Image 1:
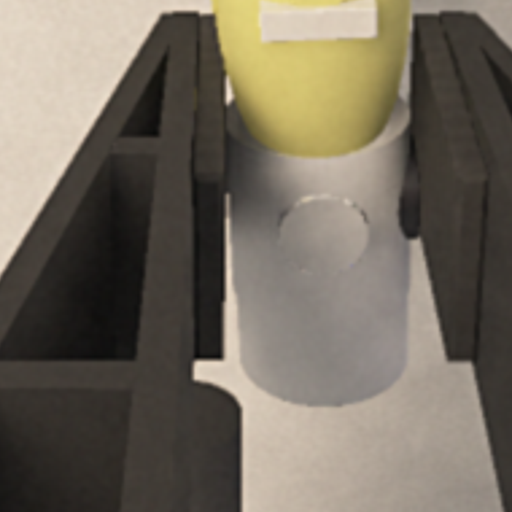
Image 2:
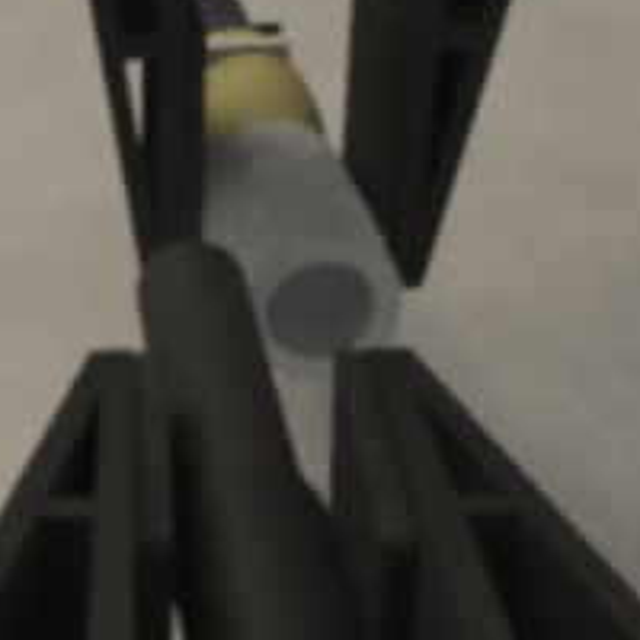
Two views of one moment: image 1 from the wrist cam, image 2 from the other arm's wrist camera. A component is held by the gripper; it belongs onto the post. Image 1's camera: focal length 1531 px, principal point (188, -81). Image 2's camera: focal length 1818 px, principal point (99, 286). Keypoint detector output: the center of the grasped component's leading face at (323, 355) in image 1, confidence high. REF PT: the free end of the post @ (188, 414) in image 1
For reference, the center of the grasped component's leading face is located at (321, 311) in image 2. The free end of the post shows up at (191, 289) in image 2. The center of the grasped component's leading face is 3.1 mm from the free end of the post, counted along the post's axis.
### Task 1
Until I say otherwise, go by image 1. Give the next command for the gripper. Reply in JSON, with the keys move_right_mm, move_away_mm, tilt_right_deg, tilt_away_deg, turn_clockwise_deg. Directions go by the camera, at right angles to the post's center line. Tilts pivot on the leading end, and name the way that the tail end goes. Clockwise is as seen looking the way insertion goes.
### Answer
{"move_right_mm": -12.7, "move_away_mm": -5.0, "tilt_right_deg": 3, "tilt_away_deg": 0, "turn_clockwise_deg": 0}
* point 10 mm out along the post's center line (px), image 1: (187, 323)
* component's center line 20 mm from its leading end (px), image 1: (317, 170)
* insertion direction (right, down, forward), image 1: [0.01, 0.94, 0.35]
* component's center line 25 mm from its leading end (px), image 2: (269, 194)
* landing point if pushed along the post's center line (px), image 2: (326, 327)
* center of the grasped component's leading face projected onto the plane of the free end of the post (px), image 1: (322, 382)
